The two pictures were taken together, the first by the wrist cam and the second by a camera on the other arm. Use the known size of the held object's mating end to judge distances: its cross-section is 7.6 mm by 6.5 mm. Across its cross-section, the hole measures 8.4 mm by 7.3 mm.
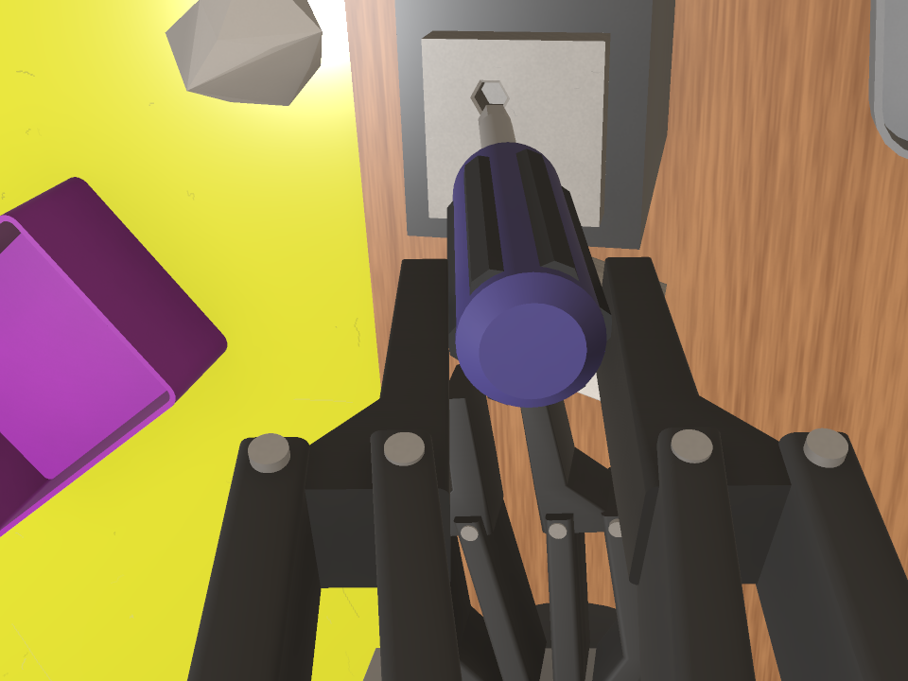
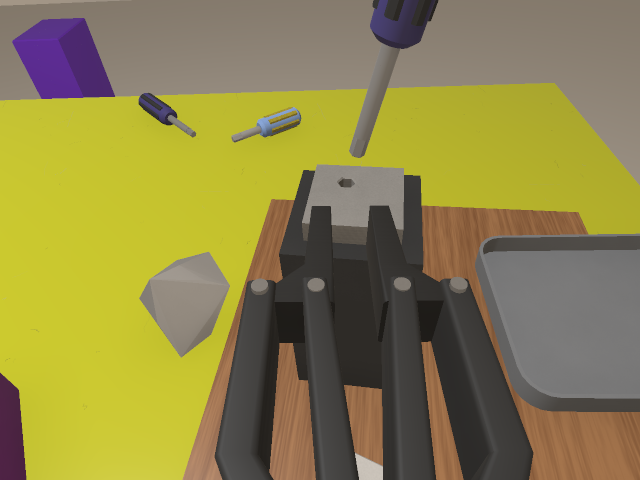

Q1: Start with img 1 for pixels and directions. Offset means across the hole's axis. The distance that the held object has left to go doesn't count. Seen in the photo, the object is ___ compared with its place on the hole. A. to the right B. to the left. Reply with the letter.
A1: A

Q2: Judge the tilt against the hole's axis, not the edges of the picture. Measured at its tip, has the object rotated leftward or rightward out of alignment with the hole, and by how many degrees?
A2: Leftward, 14°

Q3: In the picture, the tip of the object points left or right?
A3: left
